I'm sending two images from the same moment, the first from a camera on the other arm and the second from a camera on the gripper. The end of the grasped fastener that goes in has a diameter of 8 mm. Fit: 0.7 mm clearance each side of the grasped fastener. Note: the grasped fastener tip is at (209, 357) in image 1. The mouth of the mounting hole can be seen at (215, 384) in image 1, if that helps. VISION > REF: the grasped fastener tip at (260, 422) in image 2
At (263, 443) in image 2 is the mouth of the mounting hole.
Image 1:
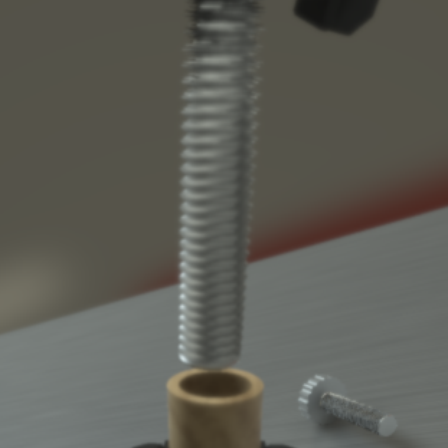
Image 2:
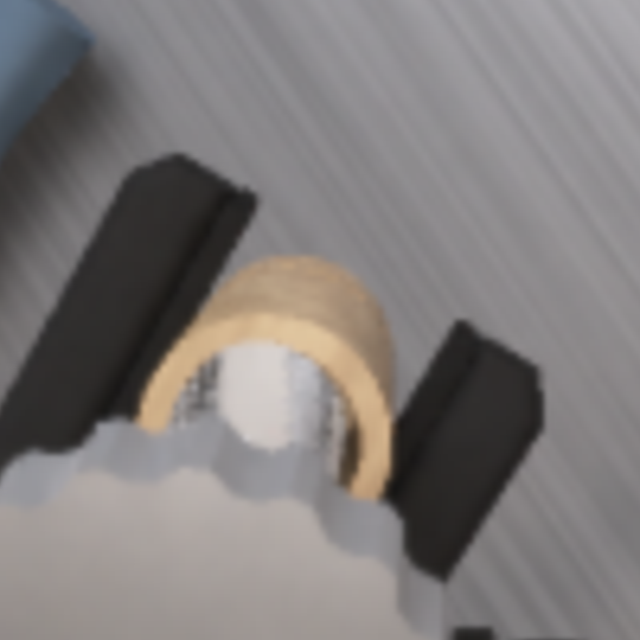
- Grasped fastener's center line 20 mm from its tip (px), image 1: (217, 185)
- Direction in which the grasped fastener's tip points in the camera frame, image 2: [0.05, -0.37, 0.93]
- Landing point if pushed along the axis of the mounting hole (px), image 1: (209, 380)
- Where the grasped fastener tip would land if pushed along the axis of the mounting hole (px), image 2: (263, 413)

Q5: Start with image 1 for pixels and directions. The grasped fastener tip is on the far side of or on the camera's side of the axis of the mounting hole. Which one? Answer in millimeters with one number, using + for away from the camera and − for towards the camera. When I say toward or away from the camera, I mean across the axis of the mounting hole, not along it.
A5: 1.2

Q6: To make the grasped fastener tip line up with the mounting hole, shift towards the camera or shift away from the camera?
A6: Towards

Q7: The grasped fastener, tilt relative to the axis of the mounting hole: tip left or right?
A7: Left

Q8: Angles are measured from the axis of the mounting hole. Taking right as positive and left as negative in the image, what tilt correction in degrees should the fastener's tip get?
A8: 2°

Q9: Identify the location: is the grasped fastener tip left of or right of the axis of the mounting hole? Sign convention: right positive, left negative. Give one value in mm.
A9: -0.7

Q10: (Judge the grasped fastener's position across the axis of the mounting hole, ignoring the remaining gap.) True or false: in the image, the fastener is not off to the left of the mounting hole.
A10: False

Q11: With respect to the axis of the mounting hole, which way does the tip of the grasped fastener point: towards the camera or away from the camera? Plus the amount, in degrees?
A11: 6° away

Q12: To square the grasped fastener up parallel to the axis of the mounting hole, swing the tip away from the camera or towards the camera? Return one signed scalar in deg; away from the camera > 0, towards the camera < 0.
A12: -6
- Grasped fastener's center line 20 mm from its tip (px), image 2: (223, 548)
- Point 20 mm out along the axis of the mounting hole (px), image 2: (238, 515)
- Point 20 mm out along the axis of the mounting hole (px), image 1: (216, 214)
